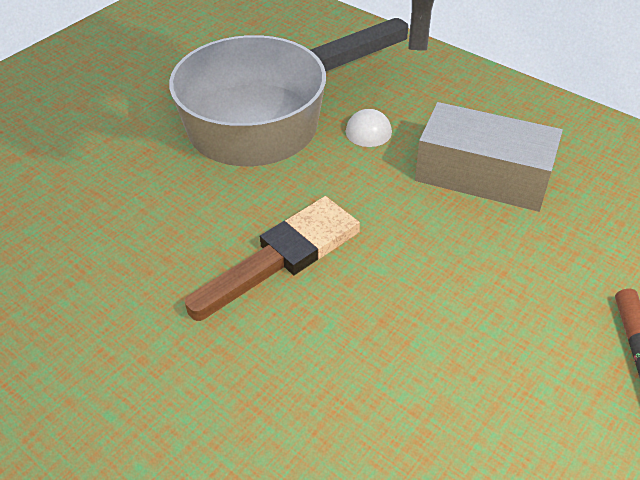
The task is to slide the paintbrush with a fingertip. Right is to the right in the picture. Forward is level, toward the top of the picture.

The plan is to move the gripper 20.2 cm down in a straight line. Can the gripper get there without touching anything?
No
